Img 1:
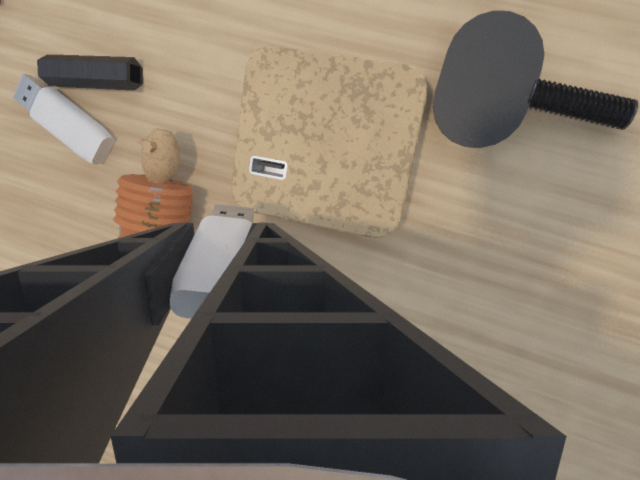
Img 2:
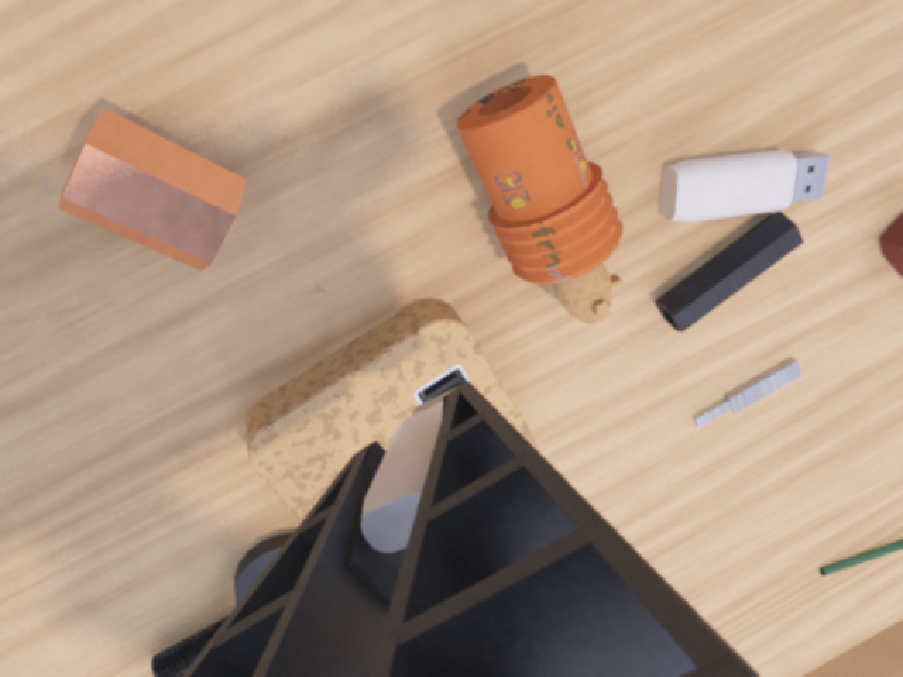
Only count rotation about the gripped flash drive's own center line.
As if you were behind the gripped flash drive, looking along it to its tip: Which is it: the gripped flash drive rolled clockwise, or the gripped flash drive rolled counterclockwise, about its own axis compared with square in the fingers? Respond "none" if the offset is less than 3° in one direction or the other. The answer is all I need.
clockwise

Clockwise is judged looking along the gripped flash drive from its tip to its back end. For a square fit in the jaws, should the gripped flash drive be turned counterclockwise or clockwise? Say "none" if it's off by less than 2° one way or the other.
clockwise

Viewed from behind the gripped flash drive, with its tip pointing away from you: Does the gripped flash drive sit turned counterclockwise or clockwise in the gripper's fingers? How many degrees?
7° clockwise

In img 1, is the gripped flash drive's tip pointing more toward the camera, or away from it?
away

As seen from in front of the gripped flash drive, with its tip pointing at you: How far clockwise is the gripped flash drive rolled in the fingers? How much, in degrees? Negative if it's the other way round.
-7
